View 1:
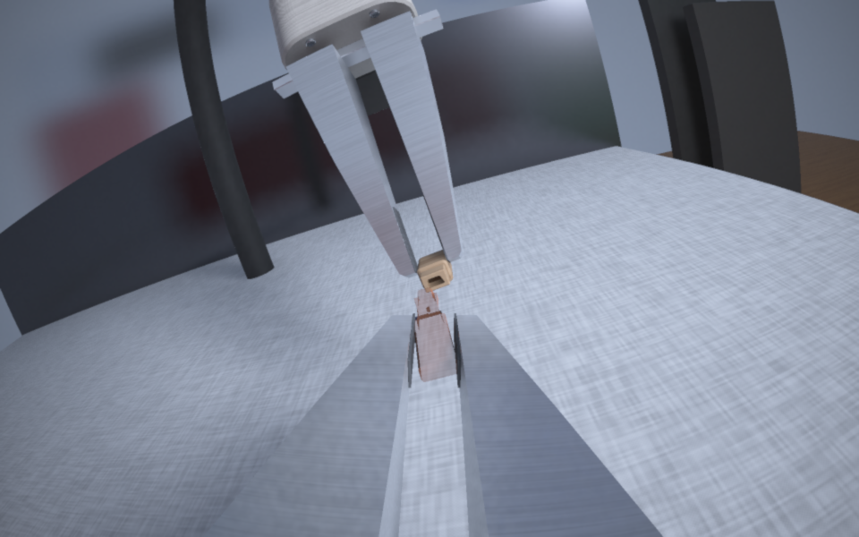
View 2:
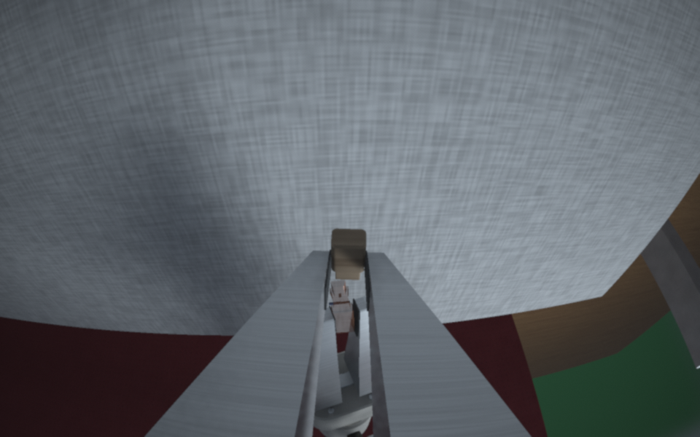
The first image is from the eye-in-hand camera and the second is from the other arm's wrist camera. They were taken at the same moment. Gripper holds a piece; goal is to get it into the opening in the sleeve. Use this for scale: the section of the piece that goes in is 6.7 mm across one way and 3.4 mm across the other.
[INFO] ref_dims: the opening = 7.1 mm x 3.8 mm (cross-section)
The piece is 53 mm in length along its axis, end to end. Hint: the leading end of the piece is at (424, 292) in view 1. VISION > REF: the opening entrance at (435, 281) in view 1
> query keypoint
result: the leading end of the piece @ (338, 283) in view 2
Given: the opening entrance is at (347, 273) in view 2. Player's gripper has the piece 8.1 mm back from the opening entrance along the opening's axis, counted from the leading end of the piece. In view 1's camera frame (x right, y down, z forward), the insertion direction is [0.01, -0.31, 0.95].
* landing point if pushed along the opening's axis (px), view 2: (338, 273)
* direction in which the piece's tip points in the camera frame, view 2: [-0.05, -0.64, -0.76]
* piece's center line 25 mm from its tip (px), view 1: (430, 323)
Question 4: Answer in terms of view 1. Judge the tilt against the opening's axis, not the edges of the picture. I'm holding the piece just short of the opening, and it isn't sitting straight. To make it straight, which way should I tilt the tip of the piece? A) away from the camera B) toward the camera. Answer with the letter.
A
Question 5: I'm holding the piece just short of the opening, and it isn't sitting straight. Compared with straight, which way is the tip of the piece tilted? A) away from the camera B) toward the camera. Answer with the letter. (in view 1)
B
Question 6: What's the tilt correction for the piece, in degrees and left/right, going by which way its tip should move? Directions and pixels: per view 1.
5° right
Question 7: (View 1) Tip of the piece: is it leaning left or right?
Left.
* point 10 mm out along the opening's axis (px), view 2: (347, 286)
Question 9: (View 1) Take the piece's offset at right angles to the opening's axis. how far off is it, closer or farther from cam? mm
farther, 1.6 mm
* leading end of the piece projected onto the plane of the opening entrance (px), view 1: (425, 285)
